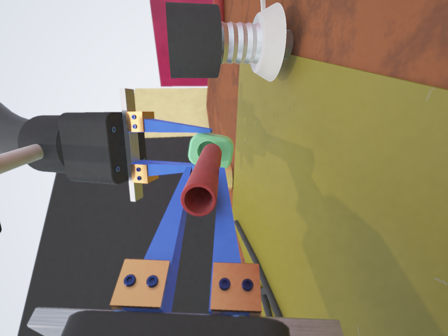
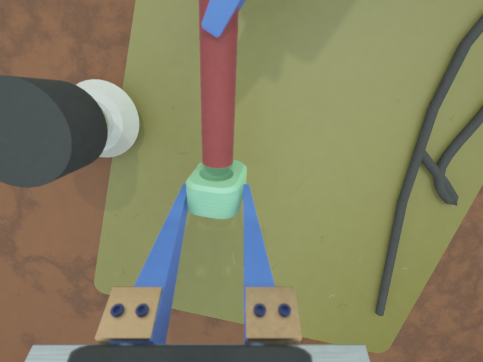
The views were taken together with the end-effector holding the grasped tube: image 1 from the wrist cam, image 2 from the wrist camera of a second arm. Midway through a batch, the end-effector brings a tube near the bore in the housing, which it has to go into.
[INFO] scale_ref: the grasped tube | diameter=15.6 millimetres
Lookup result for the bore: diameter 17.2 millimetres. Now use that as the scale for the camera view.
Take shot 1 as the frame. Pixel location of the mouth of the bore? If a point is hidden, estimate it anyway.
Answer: (207, 151)
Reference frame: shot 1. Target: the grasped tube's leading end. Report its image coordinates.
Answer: (211, 153)
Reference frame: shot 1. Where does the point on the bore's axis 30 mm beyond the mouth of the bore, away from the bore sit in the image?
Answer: (204, 160)
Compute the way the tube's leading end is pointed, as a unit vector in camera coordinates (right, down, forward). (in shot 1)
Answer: [0.02, -0.27, 0.96]
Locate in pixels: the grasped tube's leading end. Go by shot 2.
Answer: (217, 161)
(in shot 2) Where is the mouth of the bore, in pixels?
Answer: (216, 173)
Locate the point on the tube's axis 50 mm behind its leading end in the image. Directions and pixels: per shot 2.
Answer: (218, 52)
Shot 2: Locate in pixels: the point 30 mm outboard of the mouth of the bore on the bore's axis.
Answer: (216, 113)
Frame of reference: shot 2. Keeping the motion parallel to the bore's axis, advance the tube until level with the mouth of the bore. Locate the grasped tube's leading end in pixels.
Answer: (217, 170)
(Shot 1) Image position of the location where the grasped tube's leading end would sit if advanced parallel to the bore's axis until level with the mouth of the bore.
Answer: (212, 152)
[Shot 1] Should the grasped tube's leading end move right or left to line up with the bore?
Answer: left
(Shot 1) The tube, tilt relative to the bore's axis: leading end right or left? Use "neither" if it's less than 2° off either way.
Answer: neither
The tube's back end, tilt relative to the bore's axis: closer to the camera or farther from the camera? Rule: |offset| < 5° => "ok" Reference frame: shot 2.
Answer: ok
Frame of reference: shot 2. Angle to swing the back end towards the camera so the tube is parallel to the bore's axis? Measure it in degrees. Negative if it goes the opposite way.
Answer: 0.7
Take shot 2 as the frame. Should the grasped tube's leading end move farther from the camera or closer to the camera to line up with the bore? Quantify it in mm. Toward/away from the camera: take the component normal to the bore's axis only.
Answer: closer, 3.5 mm
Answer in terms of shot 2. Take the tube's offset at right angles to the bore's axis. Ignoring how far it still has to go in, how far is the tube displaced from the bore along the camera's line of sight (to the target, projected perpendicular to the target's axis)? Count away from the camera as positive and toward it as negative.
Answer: +3.5 mm
